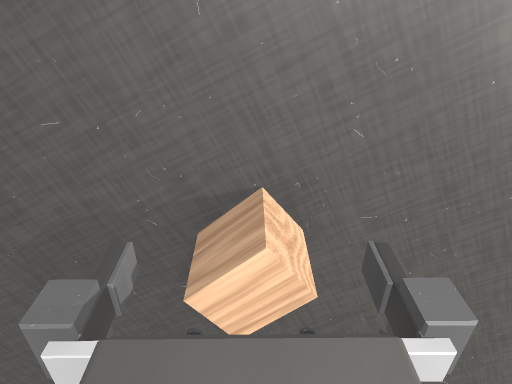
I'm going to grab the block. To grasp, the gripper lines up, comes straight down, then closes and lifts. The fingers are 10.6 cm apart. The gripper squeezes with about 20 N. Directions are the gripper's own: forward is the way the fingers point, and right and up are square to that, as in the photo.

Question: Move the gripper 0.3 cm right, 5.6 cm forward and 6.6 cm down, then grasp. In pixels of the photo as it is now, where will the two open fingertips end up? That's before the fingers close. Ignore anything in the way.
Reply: [179, 273] and [329, 273]

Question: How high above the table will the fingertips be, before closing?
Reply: 4.2 cm

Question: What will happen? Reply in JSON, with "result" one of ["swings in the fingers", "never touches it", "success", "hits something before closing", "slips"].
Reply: {"result": "success"}

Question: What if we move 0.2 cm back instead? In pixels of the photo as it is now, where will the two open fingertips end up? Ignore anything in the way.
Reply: [135, 258] and [365, 257]

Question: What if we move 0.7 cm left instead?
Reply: [119, 256] and [348, 255]
